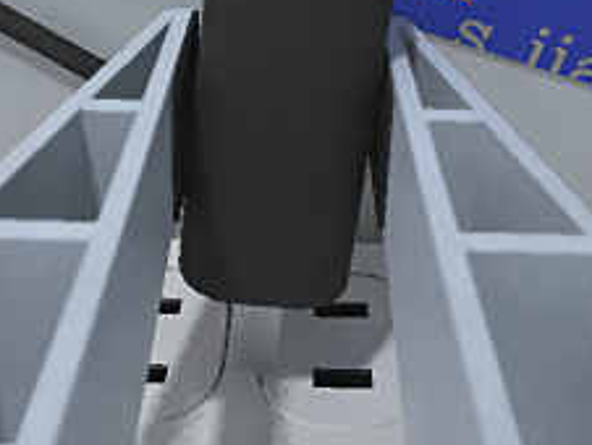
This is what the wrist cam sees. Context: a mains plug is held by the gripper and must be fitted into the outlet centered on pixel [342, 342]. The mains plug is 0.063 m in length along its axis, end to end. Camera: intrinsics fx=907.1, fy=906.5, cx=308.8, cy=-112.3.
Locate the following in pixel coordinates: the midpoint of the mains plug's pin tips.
(252,334)
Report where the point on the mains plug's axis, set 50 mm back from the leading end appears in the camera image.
(293,12)
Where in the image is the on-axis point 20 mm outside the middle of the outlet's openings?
(345,222)
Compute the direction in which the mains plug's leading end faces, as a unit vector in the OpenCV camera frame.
[-0.12, 0.95, 0.29]
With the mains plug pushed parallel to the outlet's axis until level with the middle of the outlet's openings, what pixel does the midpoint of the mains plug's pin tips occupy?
(252,343)
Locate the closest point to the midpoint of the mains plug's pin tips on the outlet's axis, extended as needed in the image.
(342,333)
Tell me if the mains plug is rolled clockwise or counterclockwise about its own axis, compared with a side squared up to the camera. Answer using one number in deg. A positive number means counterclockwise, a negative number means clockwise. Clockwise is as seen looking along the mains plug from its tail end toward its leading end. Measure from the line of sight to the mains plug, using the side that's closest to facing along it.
3
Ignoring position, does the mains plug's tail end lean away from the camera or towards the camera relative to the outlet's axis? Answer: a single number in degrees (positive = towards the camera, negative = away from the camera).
0
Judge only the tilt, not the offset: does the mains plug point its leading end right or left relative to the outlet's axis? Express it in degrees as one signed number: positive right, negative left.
-6
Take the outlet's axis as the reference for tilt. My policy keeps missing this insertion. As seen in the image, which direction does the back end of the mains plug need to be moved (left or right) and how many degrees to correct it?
Left, 6 degrees
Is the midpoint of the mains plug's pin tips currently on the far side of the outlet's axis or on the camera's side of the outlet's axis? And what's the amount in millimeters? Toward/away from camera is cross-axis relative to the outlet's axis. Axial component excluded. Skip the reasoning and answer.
camera's side, 0.4 mm
